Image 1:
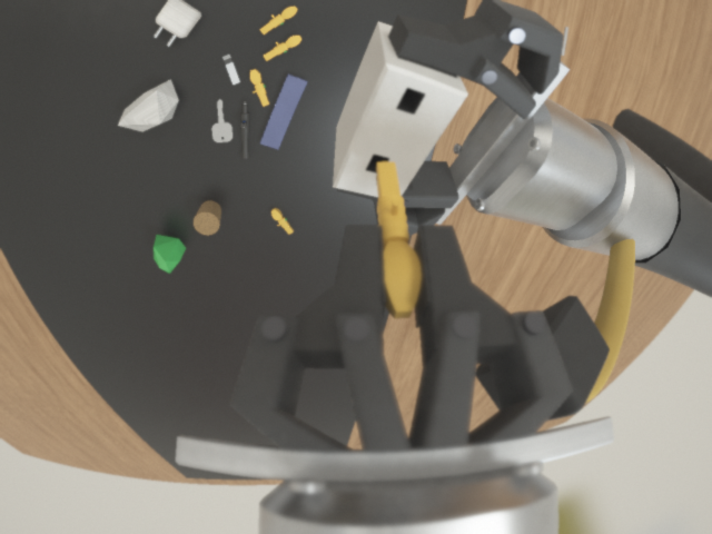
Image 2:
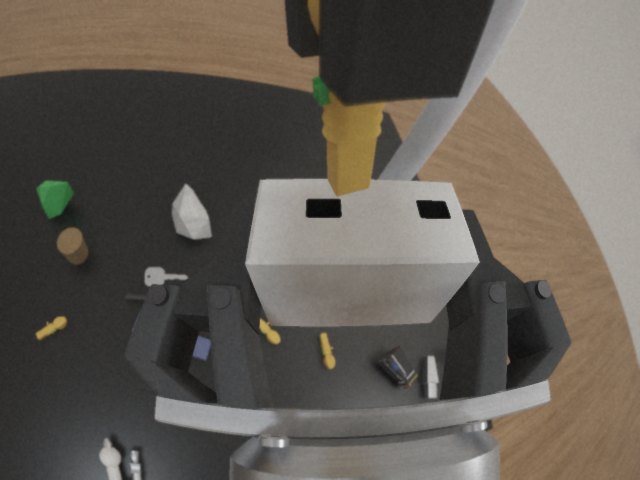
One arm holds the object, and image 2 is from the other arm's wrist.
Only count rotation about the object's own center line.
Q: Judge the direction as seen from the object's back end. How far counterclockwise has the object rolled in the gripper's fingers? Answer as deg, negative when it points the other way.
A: 0
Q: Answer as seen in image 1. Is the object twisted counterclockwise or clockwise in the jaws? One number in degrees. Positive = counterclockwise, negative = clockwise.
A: 0
